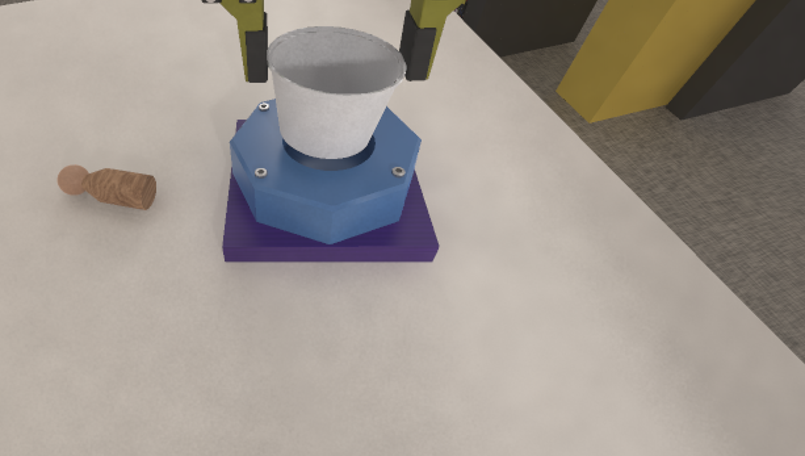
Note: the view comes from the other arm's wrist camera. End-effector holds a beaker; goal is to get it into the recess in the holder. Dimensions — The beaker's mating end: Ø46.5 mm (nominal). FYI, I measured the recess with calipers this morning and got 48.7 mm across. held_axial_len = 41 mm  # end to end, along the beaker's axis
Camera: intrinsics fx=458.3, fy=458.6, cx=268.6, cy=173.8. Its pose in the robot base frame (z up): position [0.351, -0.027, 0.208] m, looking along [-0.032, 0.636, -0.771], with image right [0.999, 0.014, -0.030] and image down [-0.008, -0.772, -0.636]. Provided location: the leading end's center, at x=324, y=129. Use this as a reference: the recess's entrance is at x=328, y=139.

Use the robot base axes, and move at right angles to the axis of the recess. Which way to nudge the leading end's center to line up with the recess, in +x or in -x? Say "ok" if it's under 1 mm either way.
+x

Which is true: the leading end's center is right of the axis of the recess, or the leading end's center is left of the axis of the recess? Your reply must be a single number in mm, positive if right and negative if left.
-2.2

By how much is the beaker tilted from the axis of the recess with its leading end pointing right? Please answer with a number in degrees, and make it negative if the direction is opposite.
-4

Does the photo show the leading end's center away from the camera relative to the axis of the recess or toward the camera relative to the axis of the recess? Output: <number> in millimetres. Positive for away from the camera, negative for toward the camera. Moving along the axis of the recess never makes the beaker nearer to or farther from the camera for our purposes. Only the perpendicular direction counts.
-1.1

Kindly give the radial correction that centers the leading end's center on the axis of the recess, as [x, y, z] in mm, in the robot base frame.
[2.3, 0.8, -0.1]

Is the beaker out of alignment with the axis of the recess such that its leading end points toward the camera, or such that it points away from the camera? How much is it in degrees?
Toward, 1 deg

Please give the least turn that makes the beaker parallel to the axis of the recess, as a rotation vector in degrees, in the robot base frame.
[0, -4, 1]

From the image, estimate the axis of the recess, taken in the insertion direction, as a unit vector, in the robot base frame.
[0.00, -0.13, -0.99]

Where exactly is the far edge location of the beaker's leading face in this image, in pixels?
x=326, y=104

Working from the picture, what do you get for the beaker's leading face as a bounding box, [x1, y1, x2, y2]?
[280, 103, 370, 158]

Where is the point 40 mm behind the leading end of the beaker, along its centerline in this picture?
x=335, y=58

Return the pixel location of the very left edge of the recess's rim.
x=282, y=136

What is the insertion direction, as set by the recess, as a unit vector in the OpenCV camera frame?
[0.03, 0.73, 0.68]

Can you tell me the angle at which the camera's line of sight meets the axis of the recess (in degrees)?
52 deg

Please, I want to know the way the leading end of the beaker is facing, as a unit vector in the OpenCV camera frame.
[-0.04, 0.73, 0.68]

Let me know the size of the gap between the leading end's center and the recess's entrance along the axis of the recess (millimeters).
7.5 mm

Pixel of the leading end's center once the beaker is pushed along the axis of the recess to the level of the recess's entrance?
x=324, y=140

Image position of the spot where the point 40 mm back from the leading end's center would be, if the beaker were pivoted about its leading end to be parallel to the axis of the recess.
x=329, y=58
